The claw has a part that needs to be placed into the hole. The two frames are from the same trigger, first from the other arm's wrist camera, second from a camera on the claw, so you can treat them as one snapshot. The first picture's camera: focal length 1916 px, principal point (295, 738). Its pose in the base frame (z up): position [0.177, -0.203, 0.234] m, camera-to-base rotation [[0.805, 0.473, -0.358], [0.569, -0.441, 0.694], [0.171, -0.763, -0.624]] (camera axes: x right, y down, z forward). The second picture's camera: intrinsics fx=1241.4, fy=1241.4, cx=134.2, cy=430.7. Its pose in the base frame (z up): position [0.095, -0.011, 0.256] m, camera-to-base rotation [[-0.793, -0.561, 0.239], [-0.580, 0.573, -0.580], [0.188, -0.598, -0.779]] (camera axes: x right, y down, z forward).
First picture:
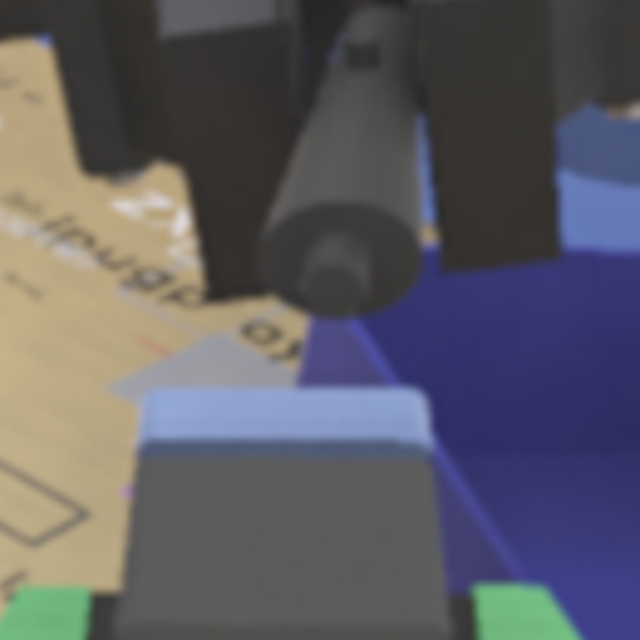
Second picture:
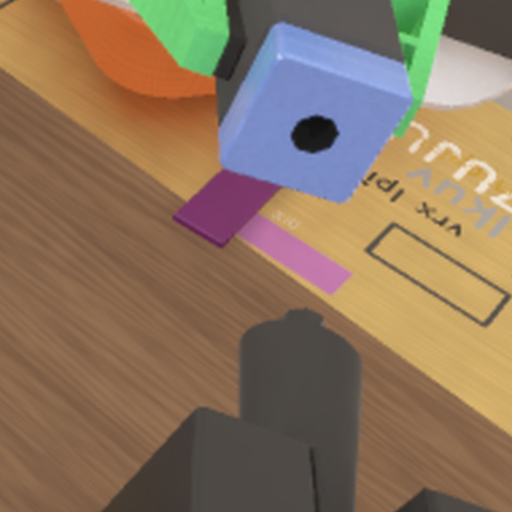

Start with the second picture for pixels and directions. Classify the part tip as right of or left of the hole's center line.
Left
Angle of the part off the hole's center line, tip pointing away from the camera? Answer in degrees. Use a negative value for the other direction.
3
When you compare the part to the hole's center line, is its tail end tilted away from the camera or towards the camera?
Towards
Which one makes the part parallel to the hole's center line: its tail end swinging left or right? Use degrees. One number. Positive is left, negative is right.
-5
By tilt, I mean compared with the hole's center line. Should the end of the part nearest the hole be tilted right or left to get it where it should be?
left
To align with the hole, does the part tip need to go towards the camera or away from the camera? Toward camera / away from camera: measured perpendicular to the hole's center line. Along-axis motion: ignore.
Away
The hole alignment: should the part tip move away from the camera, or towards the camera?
Away
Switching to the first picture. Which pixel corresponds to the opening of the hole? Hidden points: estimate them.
(283, 506)
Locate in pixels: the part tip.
(334, 291)
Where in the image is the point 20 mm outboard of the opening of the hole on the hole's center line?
(283, 339)
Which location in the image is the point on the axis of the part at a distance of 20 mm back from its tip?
(356, 173)
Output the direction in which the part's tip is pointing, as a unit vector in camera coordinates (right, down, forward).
[-0.10, 0.64, -0.76]
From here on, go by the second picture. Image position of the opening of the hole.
(314, 134)
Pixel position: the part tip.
(301, 324)
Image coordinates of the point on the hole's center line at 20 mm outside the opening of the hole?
(331, 262)
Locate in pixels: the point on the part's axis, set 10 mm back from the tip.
(299, 403)
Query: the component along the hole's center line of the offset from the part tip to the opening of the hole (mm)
28.7
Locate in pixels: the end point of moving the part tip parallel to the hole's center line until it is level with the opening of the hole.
(280, 132)
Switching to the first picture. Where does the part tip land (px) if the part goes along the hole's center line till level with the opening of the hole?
(343, 520)
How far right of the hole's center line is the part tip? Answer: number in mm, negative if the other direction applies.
3.5
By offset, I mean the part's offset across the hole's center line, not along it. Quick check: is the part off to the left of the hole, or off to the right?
It's off to the right.
